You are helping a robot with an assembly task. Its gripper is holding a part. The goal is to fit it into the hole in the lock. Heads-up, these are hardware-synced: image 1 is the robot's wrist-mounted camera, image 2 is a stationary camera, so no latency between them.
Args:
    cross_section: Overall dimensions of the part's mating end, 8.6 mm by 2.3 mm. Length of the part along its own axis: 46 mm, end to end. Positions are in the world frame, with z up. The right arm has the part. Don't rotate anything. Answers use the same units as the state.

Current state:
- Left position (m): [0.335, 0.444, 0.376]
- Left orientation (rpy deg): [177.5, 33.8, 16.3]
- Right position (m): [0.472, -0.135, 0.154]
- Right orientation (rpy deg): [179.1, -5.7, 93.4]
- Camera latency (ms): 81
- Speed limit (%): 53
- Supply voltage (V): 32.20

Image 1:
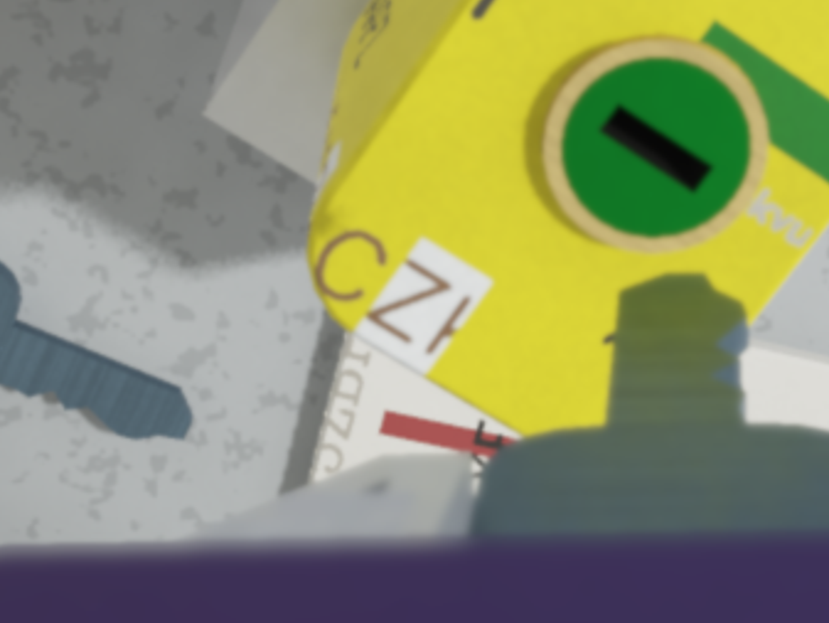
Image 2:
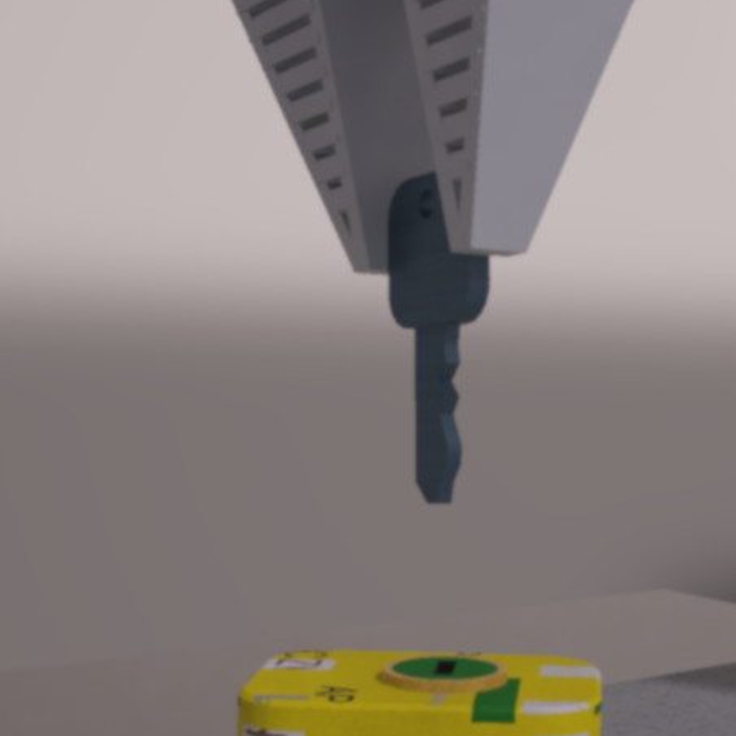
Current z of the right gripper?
0.154 m
